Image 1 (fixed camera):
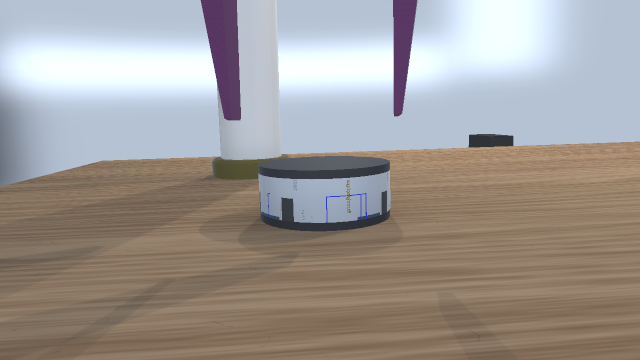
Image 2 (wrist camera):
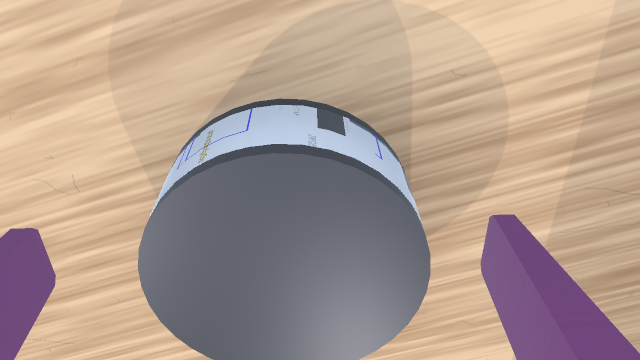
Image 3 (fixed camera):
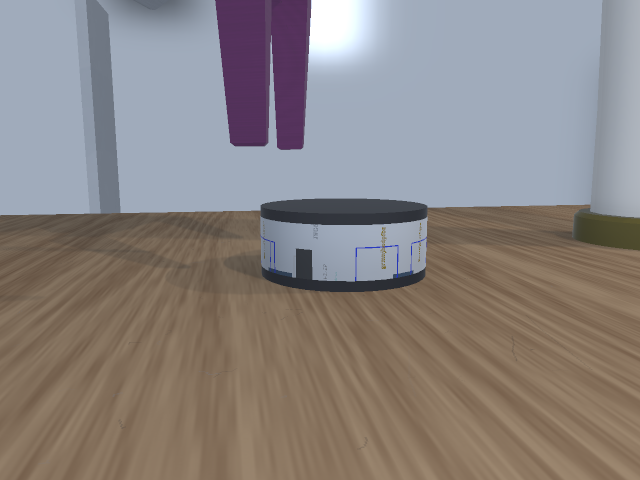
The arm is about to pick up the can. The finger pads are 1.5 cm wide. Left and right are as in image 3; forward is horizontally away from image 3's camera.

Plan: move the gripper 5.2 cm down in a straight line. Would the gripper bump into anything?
No
